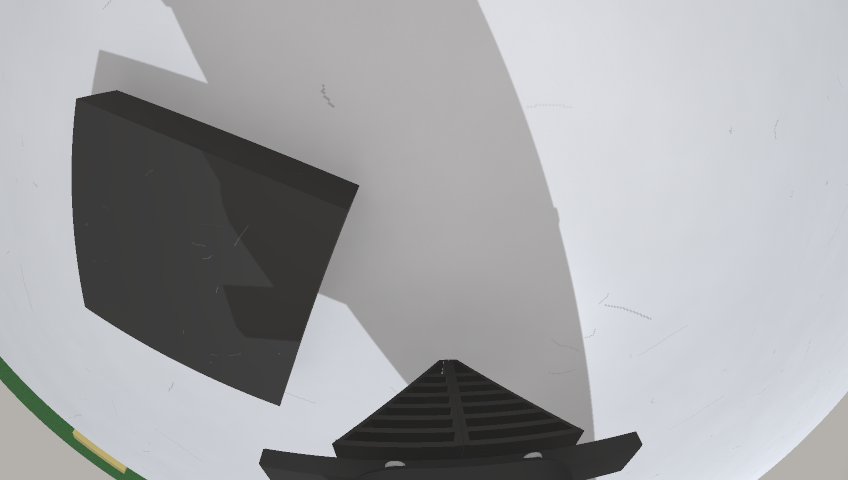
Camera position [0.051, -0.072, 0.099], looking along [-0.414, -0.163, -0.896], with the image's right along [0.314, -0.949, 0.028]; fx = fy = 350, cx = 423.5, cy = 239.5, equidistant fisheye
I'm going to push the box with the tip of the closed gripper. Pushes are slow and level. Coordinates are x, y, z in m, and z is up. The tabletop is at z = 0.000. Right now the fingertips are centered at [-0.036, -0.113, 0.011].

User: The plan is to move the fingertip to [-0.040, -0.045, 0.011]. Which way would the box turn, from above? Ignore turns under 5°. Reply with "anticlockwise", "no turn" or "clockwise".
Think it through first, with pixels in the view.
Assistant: The push goes from [447, 365] to [261, 326].
In the view, it goes mostly left.
The center of mass is at [183, 258].
The push's line passes below the center of mass.
Pushing left, below the center of mass, turns it clockwise.
Answer: clockwise

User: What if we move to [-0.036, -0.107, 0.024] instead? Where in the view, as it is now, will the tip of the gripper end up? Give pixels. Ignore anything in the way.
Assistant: [436, 389]

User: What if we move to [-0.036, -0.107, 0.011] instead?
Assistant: [432, 362]

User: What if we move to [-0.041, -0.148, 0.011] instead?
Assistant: [524, 388]

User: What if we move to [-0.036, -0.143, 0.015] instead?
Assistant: [523, 385]

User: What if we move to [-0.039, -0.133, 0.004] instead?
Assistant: [491, 366]

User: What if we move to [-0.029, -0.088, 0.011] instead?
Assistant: [387, 338]
